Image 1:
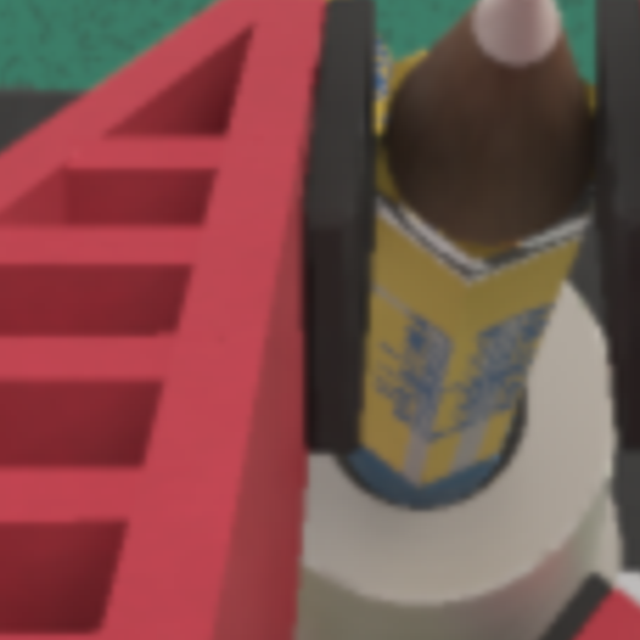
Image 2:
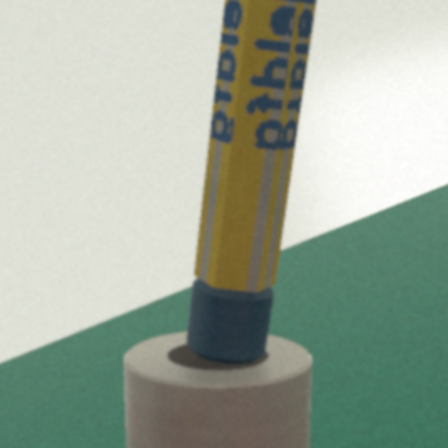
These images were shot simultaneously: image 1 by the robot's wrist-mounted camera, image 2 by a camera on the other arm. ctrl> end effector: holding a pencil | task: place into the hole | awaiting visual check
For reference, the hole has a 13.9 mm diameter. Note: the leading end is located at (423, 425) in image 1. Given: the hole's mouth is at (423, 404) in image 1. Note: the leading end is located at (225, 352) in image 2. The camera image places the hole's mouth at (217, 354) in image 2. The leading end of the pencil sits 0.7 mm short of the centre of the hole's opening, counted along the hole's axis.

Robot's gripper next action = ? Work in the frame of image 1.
Swing the pencil's rear end 3° left and 7° farther from the camera, pivoting on its leading end. Move the pencil 1.6 mm farther from the camera. Then slide it straight in.
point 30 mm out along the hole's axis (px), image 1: (413, 258)
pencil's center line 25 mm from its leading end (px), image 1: (439, 357)
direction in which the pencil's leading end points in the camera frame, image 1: [-0.06, 0.40, 0.92]
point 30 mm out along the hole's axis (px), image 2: (218, 127)
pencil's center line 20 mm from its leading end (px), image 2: (244, 205)
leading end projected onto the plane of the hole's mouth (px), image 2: (225, 357)
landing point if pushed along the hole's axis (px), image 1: (424, 428)
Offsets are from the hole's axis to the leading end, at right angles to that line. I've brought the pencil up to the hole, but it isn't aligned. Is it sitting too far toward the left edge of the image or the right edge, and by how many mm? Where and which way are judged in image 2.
The right edge, 1.0 mm
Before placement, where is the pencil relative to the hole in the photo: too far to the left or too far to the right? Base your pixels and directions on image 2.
It's too far to the right.
